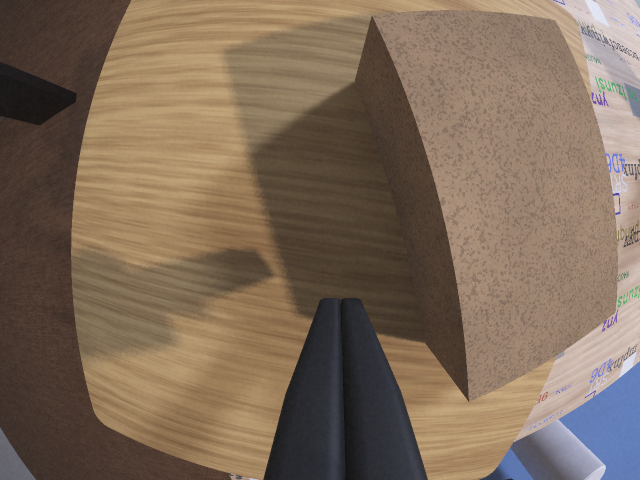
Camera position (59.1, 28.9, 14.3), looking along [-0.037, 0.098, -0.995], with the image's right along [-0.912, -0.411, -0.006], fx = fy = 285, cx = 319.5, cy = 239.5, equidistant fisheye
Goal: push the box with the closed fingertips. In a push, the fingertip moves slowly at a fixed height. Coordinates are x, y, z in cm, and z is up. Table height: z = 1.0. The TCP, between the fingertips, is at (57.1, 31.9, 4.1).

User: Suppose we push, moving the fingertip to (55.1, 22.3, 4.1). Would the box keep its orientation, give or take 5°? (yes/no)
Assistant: no

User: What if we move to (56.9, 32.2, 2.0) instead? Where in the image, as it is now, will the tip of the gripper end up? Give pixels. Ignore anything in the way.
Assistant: (337, 298)

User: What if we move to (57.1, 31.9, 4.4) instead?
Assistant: (340, 309)

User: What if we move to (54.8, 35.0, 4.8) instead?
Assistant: (359, 396)

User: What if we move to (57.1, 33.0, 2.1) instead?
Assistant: (327, 311)

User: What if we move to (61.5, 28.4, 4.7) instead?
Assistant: (265, 168)
